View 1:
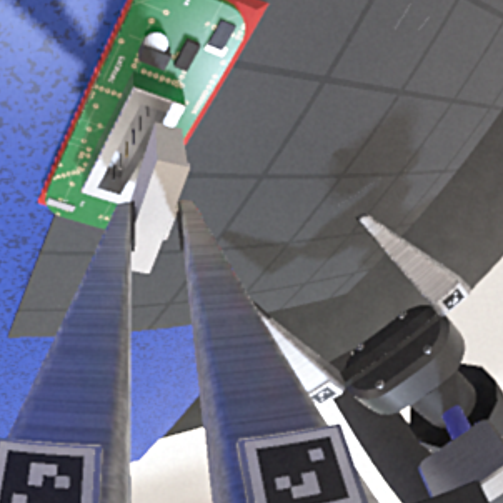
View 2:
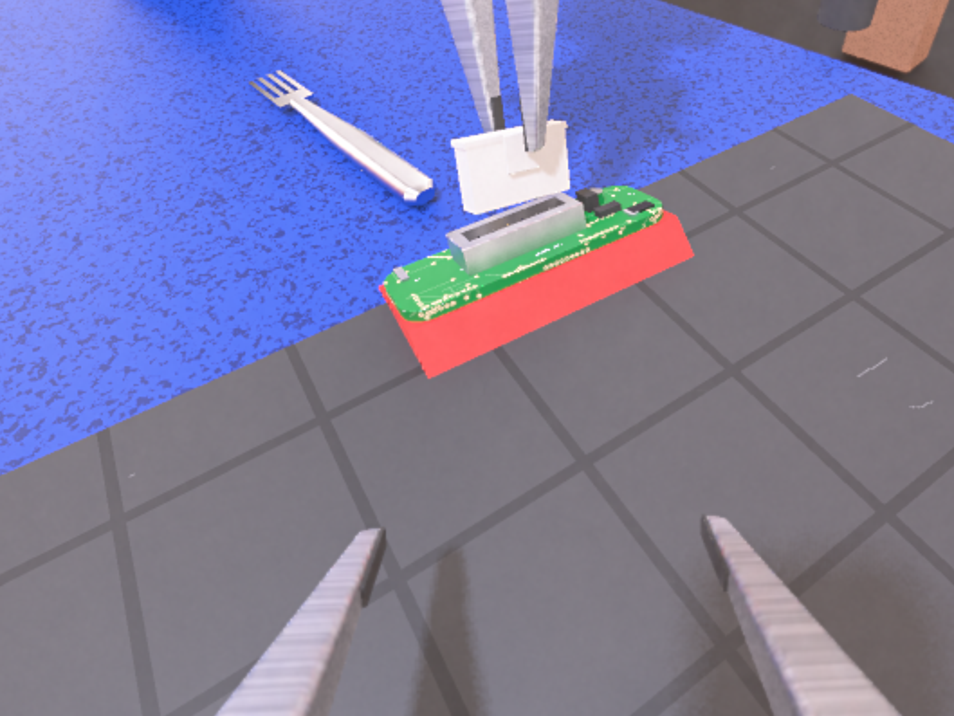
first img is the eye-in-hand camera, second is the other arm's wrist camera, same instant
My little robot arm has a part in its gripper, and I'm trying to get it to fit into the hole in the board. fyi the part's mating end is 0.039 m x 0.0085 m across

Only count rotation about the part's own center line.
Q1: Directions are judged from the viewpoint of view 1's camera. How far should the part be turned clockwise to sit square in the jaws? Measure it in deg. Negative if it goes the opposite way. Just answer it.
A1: -17
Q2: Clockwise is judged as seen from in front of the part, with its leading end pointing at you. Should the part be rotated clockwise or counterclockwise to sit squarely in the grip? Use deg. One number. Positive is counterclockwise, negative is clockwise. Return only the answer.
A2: -17
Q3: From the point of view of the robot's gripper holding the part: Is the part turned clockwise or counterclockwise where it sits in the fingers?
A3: Clockwise
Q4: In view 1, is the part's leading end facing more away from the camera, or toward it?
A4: Away
